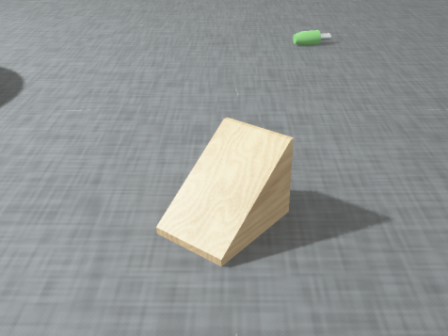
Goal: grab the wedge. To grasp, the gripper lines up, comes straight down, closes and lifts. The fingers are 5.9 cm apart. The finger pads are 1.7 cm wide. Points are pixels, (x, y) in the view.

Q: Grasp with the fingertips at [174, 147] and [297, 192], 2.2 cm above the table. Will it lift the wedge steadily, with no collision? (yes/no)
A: yes
